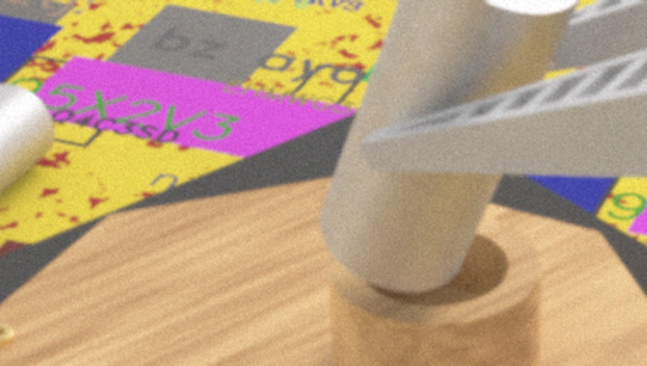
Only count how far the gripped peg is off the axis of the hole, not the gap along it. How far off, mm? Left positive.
6.1 mm
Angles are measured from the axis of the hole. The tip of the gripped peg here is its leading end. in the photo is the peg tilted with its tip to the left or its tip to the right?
left
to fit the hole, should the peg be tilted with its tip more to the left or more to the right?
right
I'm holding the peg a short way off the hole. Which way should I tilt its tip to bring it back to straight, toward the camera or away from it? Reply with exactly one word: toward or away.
toward
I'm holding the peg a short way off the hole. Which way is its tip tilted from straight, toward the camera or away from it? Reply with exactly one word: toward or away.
away
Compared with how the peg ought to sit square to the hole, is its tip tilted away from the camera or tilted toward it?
Away from the camera
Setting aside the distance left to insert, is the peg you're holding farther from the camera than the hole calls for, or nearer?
Nearer
